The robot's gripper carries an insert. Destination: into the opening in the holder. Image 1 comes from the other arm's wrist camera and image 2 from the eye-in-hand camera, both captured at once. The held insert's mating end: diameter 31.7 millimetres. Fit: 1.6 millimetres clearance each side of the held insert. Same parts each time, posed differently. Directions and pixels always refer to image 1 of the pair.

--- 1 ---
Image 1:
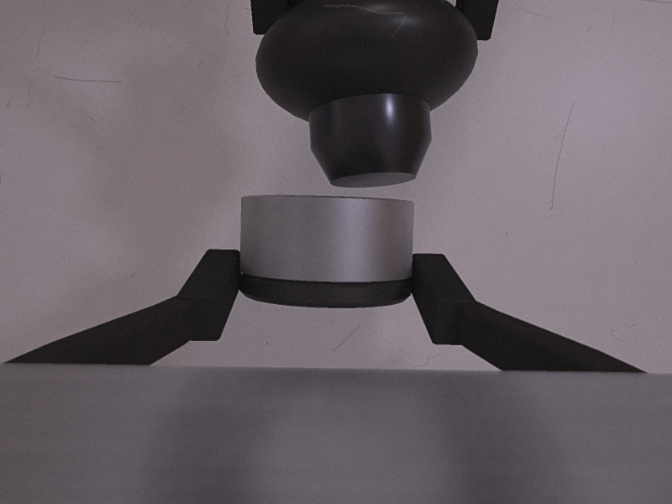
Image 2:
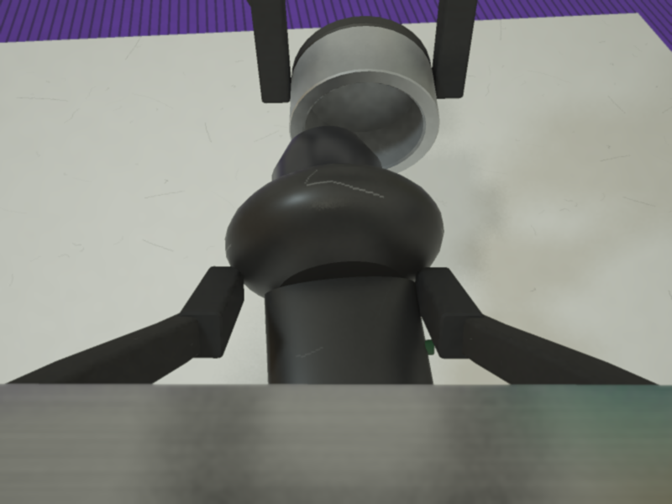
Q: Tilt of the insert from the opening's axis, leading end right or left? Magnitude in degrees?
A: 5.5 degrees right
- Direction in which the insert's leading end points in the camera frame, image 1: [0.06, 1.00, -0.04]
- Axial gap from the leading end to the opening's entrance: 5.4 mm

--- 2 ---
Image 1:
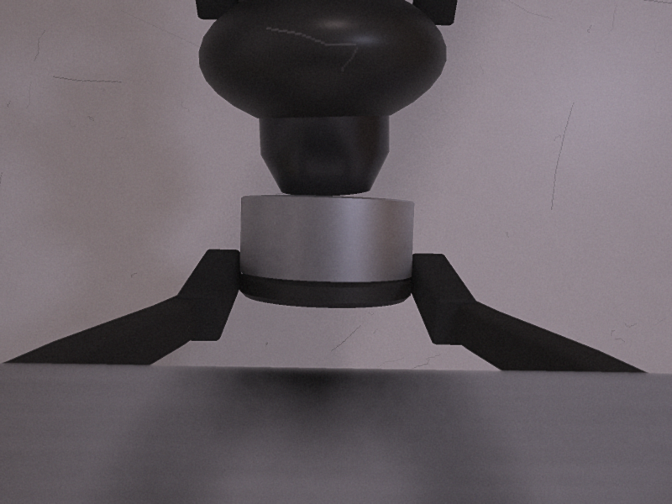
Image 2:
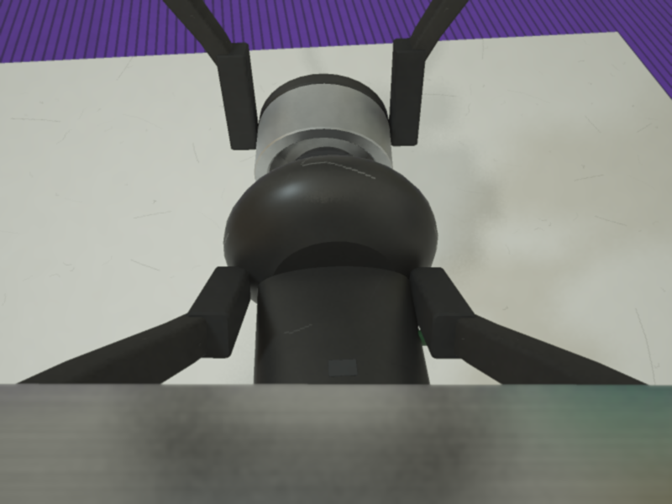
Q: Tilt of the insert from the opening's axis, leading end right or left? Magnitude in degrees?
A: 3.0 degrees right
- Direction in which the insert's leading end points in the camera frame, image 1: [0.02, 0.97, 0.24]
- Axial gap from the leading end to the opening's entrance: 2.3 mm

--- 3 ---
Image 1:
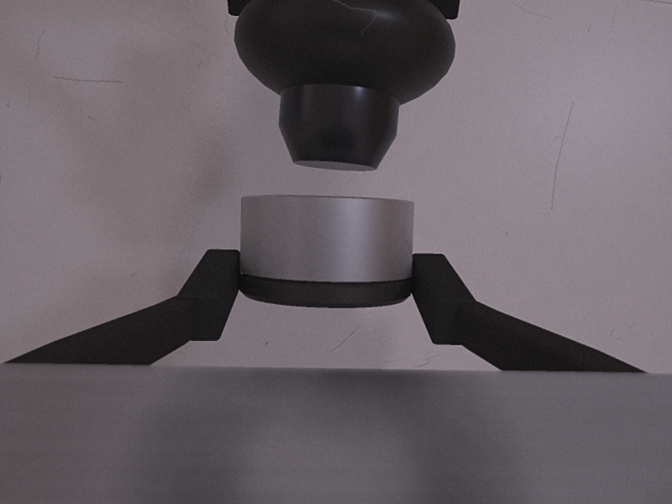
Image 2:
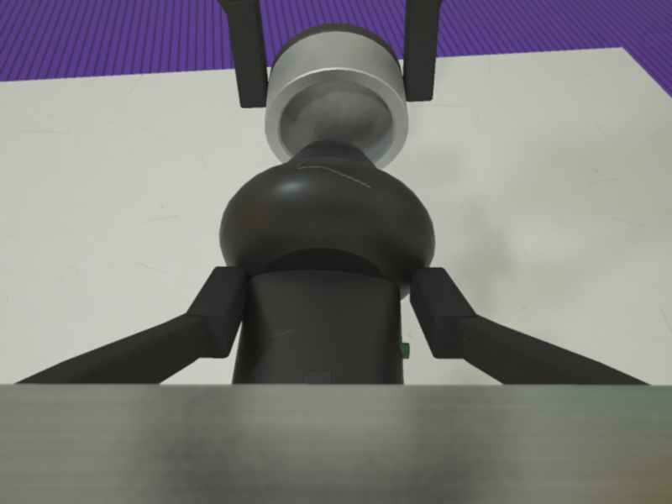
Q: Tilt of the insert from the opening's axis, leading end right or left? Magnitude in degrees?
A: 2.9 degrees left
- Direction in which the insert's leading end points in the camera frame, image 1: [-0.08, 0.99, 0.06]
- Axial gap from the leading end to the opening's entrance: 9.2 mm

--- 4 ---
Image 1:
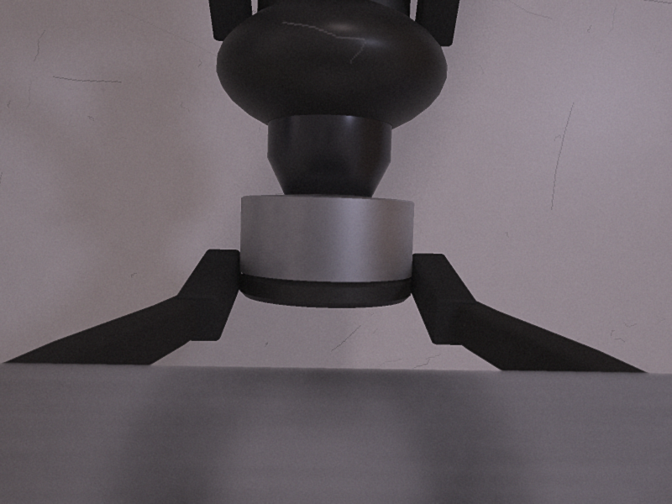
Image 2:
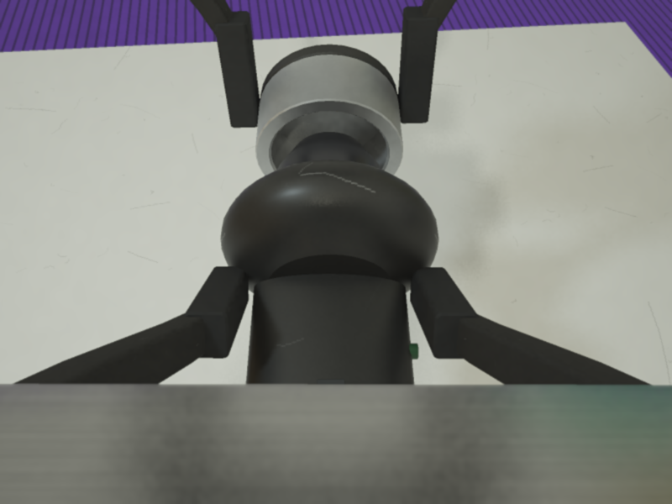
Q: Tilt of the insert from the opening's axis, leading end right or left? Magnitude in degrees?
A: 0.0 degrees
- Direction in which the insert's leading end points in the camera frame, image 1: [-0.03, 1.00, 0.06]
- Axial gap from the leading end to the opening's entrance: 0.8 mm

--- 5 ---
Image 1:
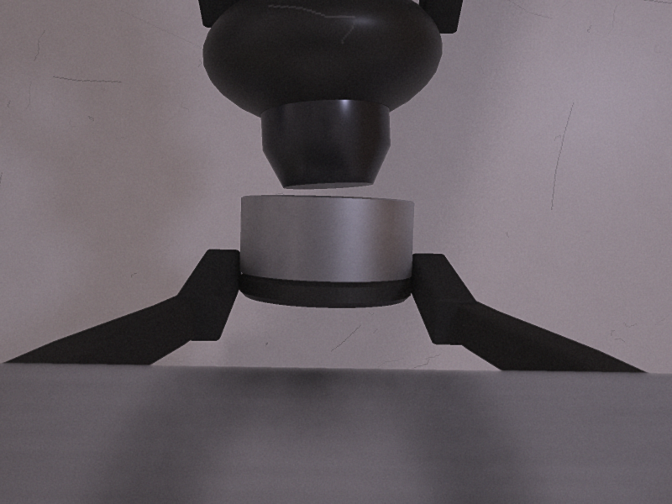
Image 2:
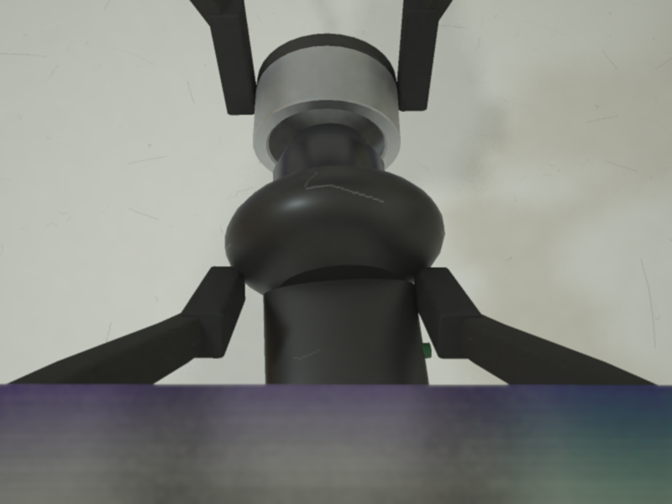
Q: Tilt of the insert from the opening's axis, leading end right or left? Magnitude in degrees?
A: 4.2 degrees right
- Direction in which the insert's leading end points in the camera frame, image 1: [0.04, 1.00, 0.06]
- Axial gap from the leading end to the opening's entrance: 3.2 mm

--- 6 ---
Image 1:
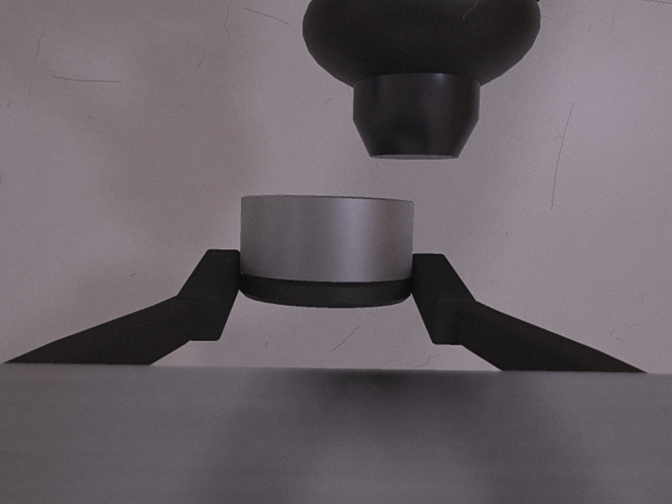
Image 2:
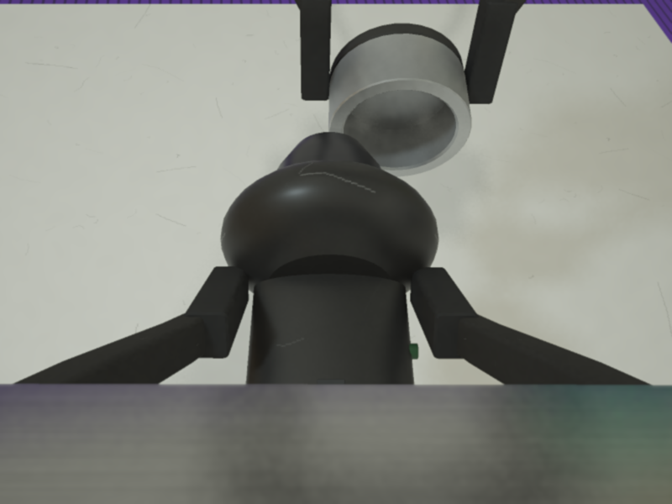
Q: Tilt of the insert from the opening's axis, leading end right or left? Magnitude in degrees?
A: 0.6 degrees right
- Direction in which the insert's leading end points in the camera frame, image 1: [-0.02, 0.99, 0.11]
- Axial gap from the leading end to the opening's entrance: 11.5 mm
